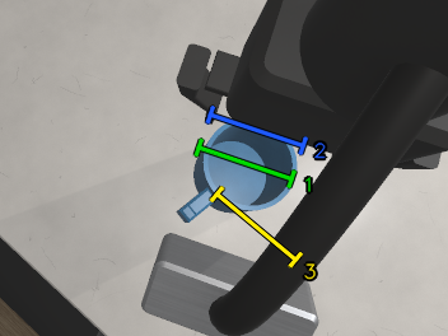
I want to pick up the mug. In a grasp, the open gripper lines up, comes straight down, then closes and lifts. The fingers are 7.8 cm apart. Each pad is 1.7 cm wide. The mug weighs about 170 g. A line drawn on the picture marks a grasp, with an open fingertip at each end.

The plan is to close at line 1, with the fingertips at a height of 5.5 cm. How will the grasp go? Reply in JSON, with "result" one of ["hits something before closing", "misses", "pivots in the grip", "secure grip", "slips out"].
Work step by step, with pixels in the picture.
Open fingertips: (198, 147) and (291, 179)
Way in: clear.
The fingers overlap it by 2.6 cm from their tips.
Width at the pads: 6.9 cm
Once gripped, the pads press on it head-on.
Weight: about 170 g
Center of mass: (232, 175), 0.9 cm horizontally from the middle of where it's gripped
The pads can hold that.
Answer: {"result": "secure grip"}
